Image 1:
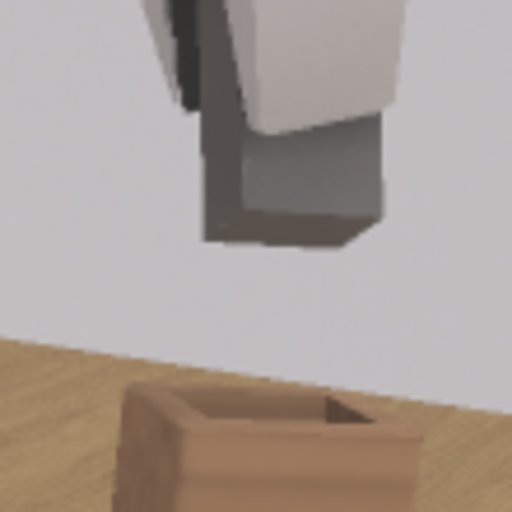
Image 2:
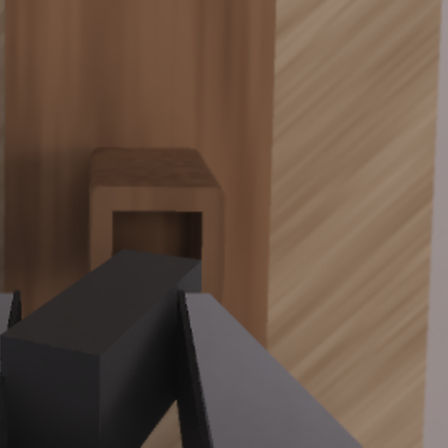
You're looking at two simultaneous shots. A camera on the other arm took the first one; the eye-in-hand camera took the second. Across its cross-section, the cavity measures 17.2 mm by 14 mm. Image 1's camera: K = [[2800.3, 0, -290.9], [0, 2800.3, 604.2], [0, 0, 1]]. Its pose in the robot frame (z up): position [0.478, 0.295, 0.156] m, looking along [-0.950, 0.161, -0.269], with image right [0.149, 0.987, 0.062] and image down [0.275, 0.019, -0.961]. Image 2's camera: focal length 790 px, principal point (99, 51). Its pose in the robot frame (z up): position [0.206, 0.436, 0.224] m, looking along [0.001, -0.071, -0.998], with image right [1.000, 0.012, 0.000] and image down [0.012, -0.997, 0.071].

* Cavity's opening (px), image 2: (156, 265)
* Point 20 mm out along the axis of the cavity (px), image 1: (294, 205)
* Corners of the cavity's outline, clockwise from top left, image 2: (112, 210), (202, 211), (200, 319), (111, 318)
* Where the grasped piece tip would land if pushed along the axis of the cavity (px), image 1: (271, 405)
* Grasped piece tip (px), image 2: (161, 306)
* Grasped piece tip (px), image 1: (292, 230)
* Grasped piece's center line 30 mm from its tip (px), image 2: (56, 408)
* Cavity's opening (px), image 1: (270, 406)
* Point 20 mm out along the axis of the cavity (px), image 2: (167, 317)
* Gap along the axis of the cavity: 17.5 mm

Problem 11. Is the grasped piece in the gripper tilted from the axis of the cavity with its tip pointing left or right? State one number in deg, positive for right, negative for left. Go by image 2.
24

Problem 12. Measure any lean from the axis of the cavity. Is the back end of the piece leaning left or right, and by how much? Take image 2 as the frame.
Left, 24°
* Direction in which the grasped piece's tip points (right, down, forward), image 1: [-0.01, 0.99, -0.16]
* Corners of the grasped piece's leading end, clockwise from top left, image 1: (203, 242), (243, 209), (384, 218), (338, 250)

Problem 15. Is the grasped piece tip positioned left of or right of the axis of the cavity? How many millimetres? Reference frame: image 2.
Left, 0.6 mm
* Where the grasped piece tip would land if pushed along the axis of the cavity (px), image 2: (152, 262)

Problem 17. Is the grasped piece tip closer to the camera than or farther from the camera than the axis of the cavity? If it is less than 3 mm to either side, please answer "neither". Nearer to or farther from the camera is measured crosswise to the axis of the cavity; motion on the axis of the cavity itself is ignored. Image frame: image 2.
neither
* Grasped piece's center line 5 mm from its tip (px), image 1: (290, 181)
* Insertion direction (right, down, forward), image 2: [0.00, -0.07, 1.00]

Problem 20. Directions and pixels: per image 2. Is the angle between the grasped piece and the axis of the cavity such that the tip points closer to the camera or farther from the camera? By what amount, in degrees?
Farther, 6°
